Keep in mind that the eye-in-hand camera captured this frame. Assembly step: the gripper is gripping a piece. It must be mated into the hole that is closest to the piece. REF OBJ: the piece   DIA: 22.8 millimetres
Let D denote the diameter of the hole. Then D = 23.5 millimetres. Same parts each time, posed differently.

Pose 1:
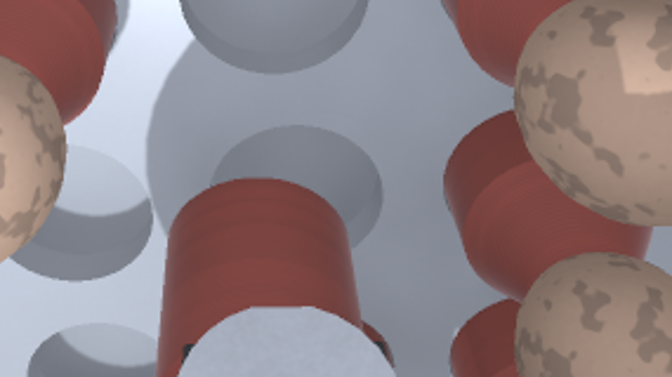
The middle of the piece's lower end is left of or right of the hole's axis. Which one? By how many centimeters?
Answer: Left, 0.5 cm
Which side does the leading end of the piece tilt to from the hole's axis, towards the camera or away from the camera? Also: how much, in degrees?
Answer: Towards, 3°
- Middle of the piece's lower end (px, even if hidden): (257, 245)
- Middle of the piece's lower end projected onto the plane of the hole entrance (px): (256, 197)

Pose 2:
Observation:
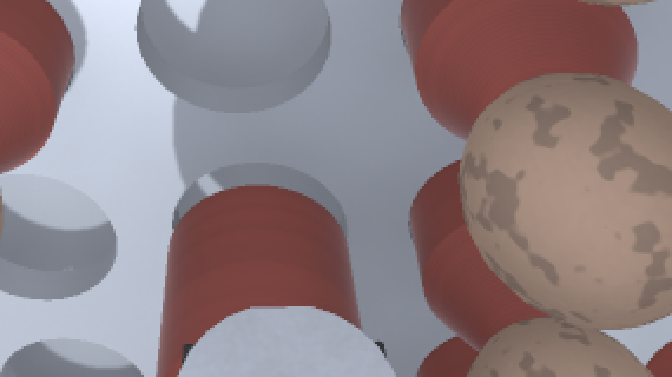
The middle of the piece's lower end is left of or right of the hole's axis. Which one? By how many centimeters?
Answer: 0.0 cm
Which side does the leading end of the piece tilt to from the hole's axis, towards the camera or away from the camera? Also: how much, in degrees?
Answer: Away, 4°
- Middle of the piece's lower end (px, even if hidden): (258, 255)
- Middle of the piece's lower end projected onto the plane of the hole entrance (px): (258, 218)

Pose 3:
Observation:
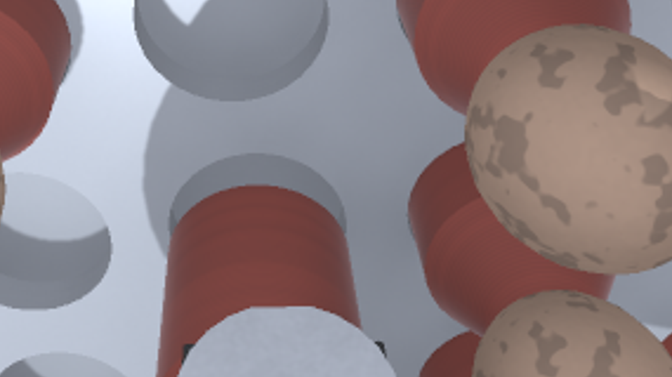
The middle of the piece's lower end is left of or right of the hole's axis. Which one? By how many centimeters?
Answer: 0.0 cm
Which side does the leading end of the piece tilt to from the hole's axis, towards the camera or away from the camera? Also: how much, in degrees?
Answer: 0°
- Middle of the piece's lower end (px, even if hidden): (258, 255)
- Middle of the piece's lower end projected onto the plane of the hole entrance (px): (257, 226)
